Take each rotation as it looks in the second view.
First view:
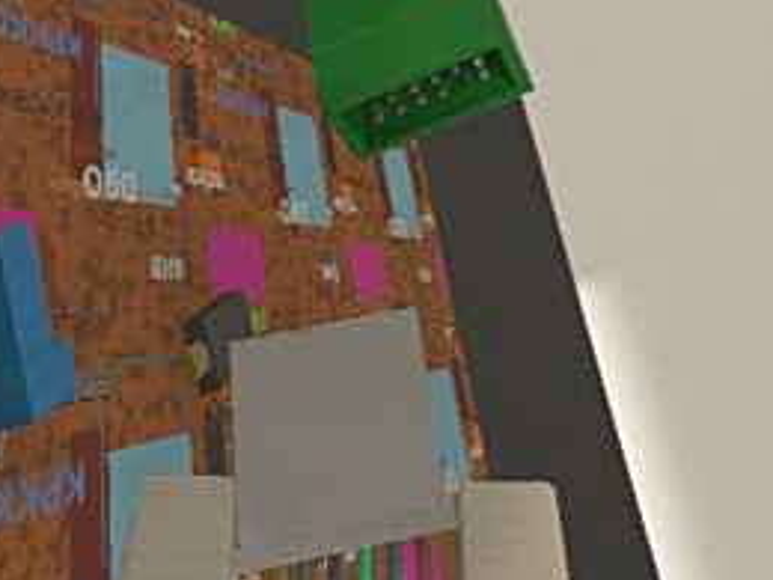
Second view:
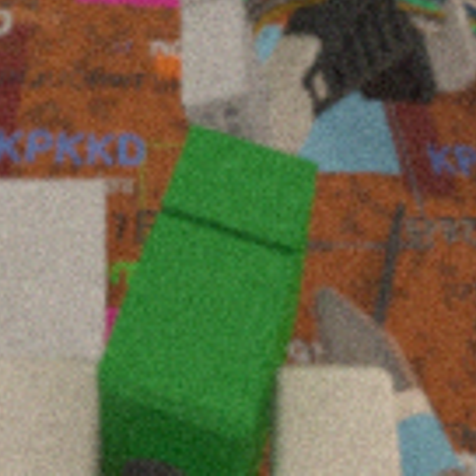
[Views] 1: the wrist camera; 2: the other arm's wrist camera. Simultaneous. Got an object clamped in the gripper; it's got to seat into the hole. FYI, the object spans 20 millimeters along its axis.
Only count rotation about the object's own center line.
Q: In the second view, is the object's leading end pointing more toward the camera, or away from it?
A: Toward
